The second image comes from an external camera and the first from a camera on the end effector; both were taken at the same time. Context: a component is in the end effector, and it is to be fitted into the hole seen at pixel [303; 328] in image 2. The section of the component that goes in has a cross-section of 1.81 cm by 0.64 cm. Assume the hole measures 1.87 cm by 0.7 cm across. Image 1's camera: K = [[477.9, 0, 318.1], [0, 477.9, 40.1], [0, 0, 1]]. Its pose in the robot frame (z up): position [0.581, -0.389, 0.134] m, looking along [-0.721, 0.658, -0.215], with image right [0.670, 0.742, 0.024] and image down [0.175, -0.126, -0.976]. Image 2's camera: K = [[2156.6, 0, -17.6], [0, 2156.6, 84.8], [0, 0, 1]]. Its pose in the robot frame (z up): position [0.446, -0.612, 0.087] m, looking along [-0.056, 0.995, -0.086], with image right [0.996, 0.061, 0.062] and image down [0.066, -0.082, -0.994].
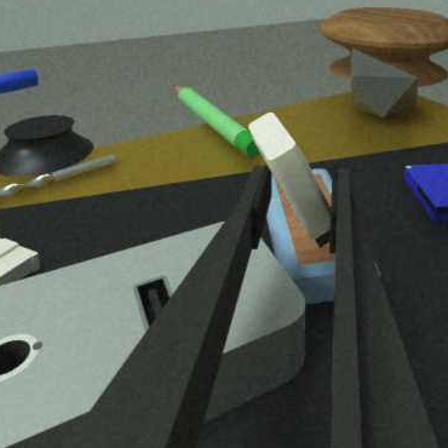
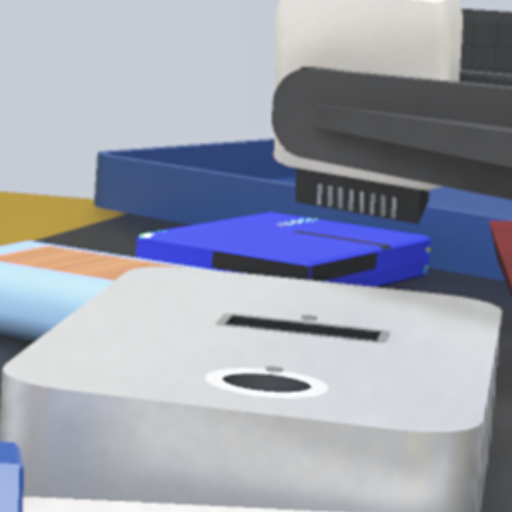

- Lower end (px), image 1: x=317, y=223
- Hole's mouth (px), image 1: x=157, y=304
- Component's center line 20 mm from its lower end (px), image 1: x=293, y=177
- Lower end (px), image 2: x=361, y=202
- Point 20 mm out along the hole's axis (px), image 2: x=315, y=168
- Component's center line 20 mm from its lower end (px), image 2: x=366, y=83
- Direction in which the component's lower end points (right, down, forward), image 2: [0.06, 0.86, 0.50]
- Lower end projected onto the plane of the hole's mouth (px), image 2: x=356, y=271
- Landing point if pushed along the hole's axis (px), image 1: x=317, y=252
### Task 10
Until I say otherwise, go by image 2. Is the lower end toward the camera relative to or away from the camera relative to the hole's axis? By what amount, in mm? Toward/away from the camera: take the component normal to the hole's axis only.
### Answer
Away, 47.8 mm
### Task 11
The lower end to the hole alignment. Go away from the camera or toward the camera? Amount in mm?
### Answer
Toward, 47.8 mm
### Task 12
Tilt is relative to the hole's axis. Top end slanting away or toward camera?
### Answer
toward
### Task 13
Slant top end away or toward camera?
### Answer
away
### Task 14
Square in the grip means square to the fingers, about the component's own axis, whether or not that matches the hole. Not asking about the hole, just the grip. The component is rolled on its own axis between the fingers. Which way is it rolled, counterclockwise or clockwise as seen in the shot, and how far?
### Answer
Counterclockwise, 28°
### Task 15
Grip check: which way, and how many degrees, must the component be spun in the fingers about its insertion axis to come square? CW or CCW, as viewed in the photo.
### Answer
CW 28°
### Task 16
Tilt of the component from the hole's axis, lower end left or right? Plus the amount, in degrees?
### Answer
Right, 2°
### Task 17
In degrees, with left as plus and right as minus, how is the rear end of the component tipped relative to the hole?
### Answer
+2°
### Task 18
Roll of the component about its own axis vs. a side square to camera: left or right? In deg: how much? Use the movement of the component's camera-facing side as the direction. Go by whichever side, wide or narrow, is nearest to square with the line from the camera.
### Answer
Left, 14°
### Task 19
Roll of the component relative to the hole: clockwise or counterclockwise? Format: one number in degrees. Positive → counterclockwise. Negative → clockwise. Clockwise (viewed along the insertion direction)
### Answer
-8
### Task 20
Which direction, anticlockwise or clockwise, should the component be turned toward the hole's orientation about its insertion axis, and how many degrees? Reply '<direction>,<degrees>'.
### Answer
anticlockwise,8
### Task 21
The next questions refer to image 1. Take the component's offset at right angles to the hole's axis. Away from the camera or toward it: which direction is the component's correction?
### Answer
Toward the camera.
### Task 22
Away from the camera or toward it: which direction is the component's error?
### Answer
Away from the camera.
